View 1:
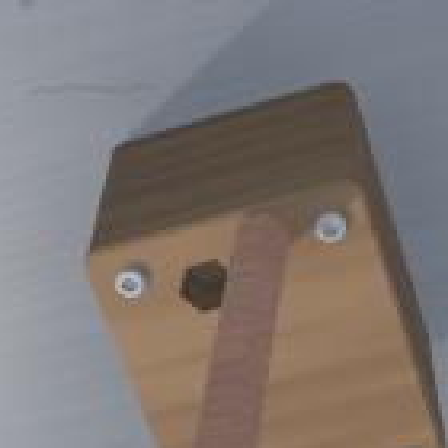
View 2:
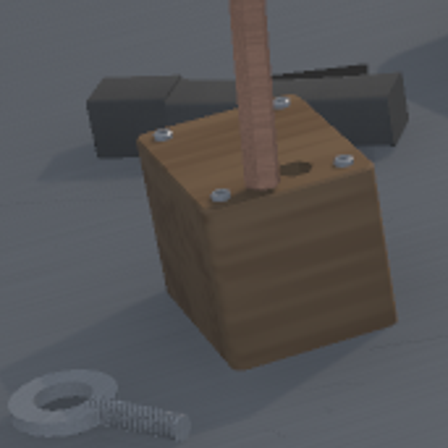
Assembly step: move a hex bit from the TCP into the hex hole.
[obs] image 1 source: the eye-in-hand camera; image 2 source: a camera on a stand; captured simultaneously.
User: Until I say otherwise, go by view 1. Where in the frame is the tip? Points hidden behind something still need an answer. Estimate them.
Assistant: (262, 234)
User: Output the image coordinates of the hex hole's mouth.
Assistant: (208, 286)
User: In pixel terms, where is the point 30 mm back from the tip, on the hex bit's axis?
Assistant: (236, 380)
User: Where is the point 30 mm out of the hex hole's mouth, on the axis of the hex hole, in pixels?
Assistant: (198, 404)
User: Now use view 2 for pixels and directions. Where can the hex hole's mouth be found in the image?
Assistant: (294, 168)
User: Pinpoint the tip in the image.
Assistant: (262, 186)
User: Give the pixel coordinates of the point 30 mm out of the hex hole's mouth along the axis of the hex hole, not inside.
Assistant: (271, 35)
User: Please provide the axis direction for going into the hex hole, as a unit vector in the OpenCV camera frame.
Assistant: [0.09, 0.83, 0.55]
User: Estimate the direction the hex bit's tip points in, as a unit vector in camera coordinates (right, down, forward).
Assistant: [0.03, 0.92, 0.40]
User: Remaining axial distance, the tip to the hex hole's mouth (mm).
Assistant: 1 mm
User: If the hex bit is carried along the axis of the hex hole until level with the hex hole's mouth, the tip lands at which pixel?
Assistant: (263, 189)
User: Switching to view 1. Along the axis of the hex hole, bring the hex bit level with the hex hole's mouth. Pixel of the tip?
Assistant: (262, 232)
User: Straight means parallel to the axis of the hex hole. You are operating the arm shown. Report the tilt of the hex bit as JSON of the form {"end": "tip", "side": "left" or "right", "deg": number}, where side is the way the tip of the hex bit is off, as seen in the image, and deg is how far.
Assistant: {"end": "tip", "side": "right", "deg": 4}
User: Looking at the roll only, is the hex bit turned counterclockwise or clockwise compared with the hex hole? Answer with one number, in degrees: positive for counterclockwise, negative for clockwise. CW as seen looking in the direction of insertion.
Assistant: -1
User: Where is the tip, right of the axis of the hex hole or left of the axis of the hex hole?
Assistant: Right
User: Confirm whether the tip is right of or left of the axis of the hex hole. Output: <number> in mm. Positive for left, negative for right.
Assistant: -7
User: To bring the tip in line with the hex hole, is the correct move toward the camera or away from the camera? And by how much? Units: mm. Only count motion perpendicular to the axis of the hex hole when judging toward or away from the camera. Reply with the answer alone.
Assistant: Away, 9 mm
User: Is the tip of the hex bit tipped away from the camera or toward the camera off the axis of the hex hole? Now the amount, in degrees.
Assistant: Toward, 9 degrees
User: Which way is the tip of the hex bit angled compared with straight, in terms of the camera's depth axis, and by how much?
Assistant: Toward the camera, 9°
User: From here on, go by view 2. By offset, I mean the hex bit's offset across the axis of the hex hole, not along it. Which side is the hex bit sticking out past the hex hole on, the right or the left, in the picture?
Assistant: left
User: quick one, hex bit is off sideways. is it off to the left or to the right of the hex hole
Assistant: to the left
